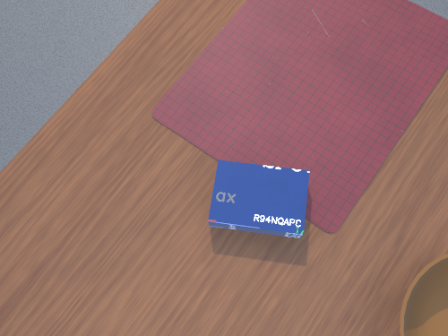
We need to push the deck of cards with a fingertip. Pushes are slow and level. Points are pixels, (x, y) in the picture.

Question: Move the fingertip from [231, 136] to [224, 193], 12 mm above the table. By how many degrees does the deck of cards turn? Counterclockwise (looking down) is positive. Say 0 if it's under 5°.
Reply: 37
